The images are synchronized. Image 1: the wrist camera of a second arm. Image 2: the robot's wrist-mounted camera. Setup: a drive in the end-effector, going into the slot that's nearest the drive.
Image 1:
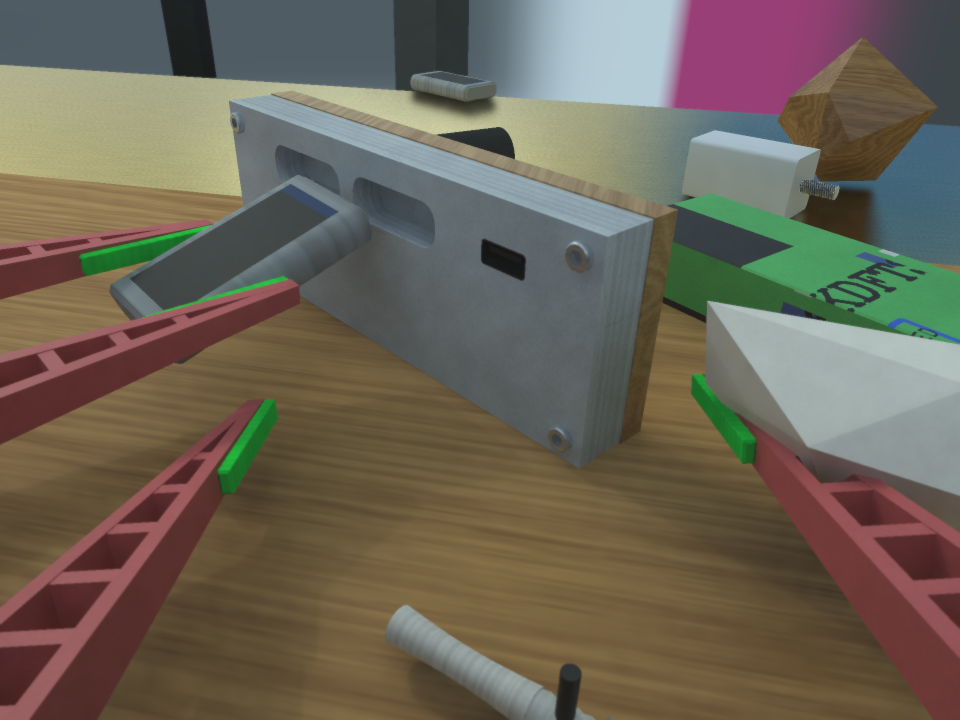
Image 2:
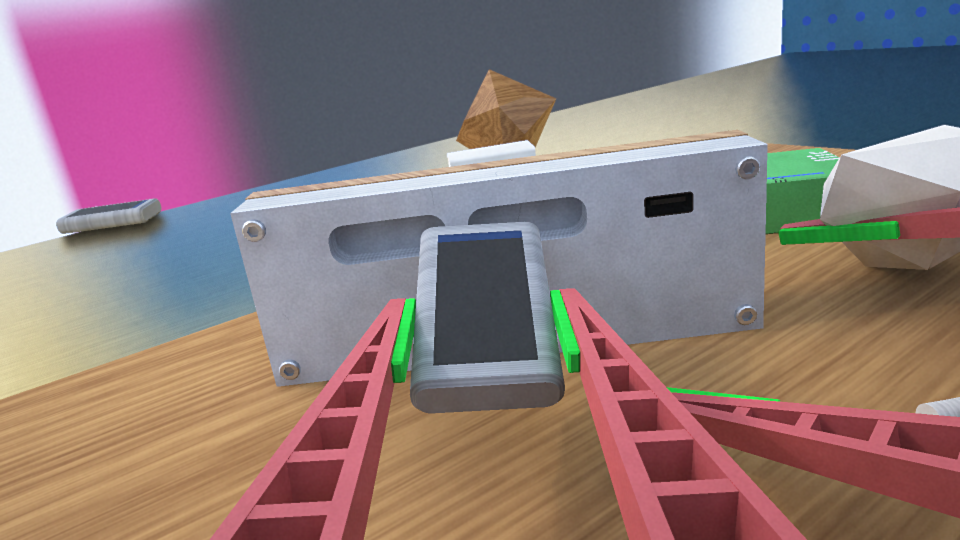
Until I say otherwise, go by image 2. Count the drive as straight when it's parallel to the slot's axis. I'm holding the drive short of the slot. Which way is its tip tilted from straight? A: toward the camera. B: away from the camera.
A
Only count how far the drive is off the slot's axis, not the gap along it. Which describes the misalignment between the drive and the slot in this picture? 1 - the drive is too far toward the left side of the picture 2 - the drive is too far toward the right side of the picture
1
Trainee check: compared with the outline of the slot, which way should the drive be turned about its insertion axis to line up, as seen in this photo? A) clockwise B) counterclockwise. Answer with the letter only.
B
